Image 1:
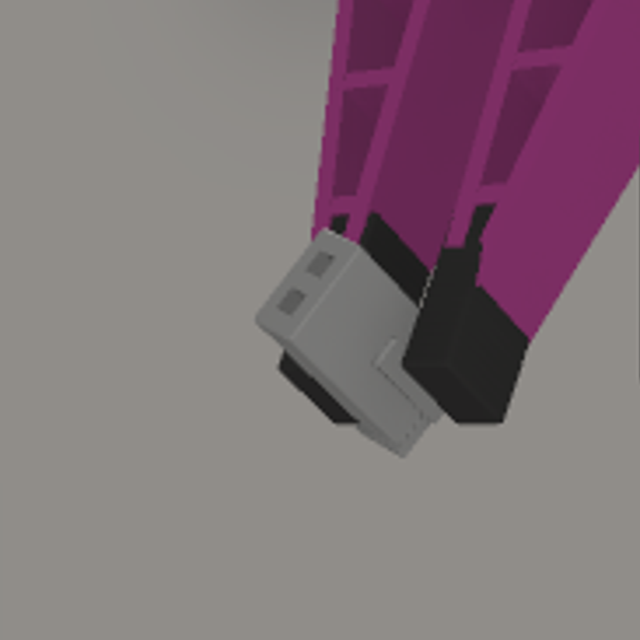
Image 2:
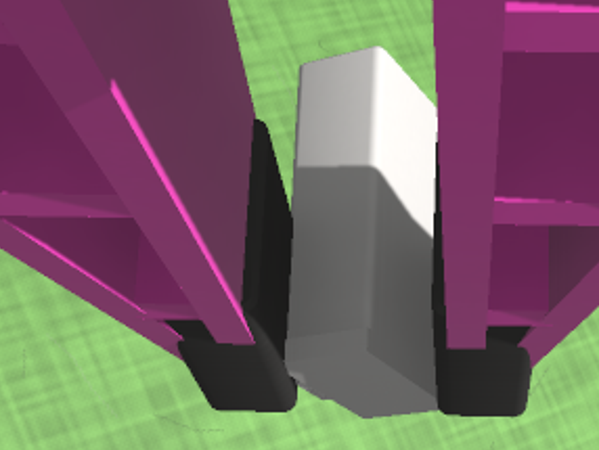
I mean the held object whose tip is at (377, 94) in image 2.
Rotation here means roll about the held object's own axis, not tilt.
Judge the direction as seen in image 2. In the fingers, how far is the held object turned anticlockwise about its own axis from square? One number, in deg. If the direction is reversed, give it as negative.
24
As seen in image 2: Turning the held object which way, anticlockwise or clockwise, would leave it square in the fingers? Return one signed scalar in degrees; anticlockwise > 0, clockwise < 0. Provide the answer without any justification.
-24
